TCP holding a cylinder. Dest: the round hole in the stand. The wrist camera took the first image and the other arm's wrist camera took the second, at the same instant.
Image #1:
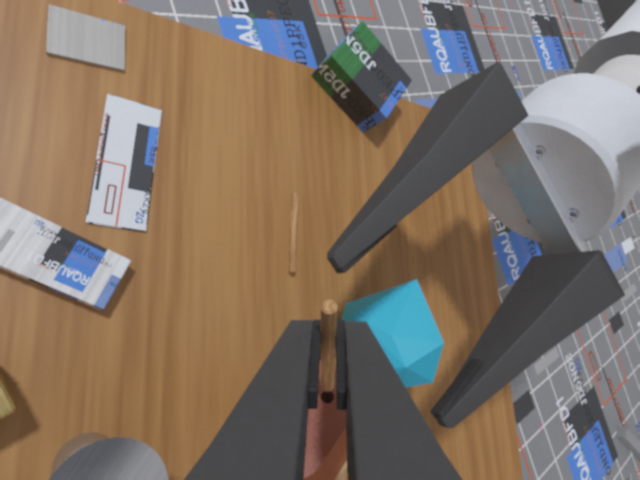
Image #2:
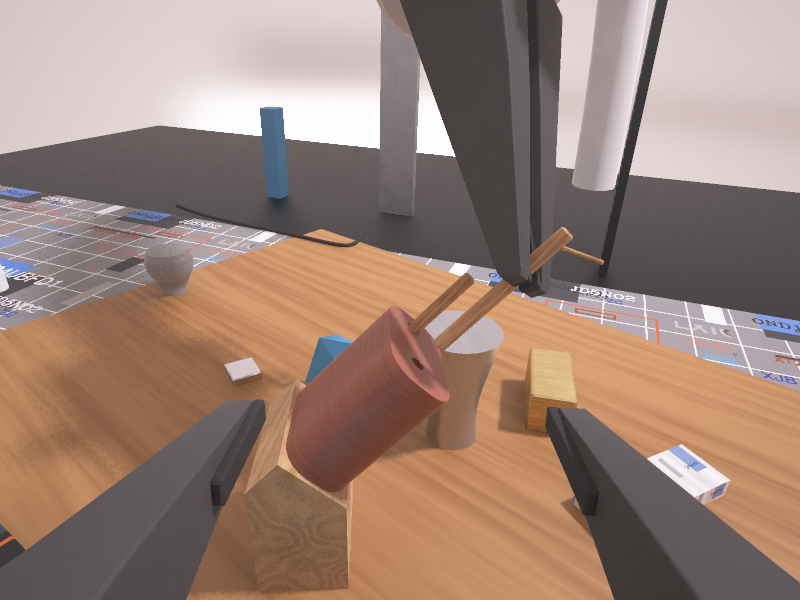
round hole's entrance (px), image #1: (327, 396)
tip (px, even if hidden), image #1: (327, 386)
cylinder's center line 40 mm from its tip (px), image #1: (328, 319)
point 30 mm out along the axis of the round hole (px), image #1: (328, 353)
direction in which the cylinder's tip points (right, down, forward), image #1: [0.00, 0.68, 0.73]
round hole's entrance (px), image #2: (418, 363)
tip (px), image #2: (438, 346)
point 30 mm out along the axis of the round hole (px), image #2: (496, 293)
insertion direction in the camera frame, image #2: [-0.69, 0.66, 0.30]
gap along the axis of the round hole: 8 mm
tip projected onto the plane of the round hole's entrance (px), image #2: (418, 363)
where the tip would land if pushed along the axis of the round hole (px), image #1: (327, 396)
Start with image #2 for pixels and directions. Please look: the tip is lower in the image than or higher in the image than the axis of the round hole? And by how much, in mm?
0 mm
